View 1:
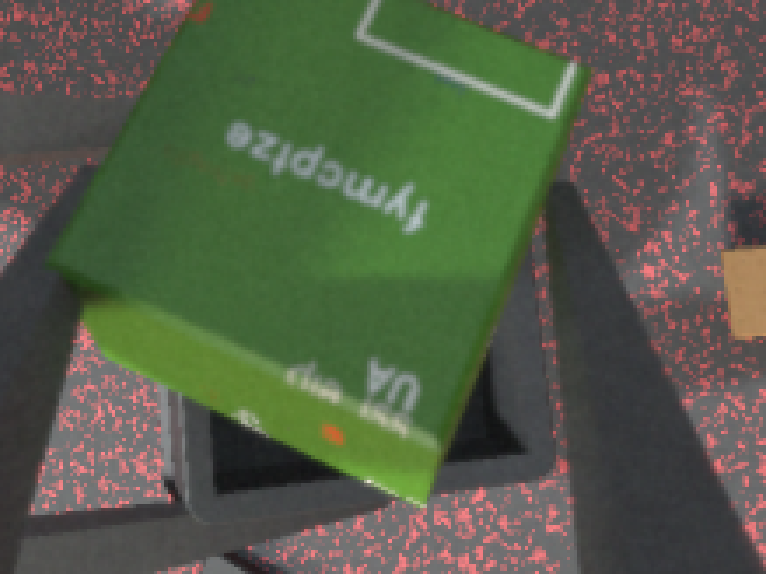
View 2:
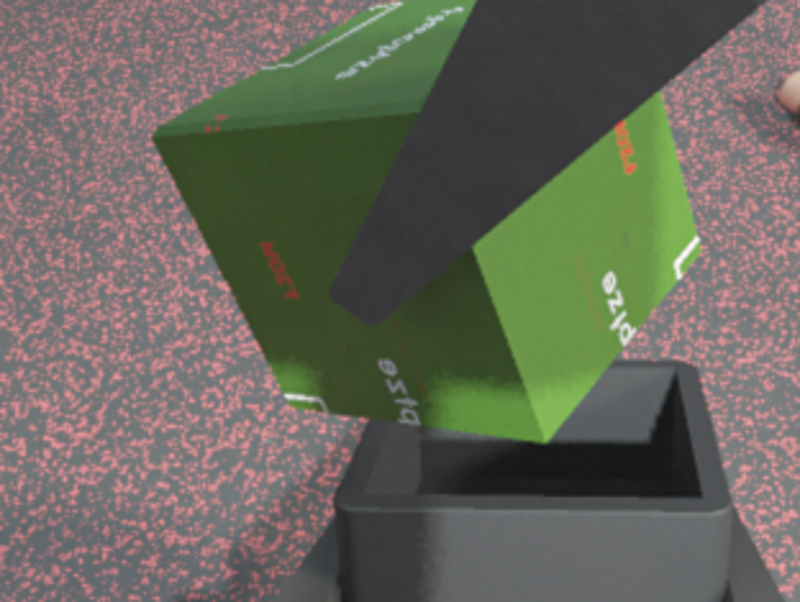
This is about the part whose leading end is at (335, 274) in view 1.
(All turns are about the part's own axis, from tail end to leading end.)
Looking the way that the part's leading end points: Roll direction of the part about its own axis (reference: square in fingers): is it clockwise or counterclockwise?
Clockwise

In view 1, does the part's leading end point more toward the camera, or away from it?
Away

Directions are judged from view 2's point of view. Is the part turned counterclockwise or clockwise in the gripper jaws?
Clockwise

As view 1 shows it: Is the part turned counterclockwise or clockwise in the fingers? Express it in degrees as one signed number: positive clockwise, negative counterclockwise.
22
